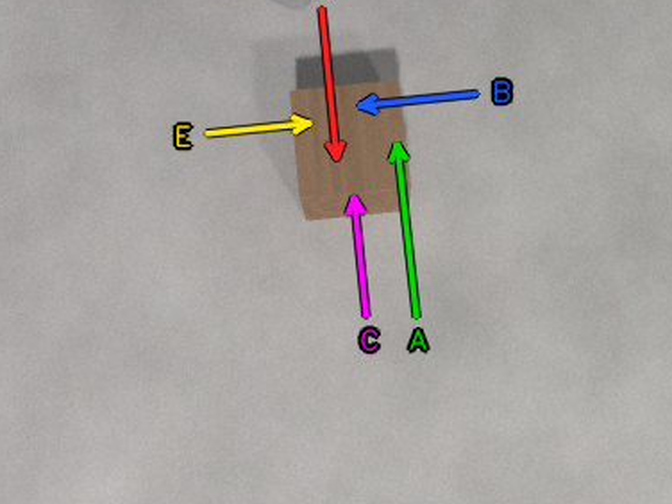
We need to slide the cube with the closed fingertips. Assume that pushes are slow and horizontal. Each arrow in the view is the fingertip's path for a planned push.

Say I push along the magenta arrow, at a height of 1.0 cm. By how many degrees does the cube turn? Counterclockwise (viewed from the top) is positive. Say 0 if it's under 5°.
0
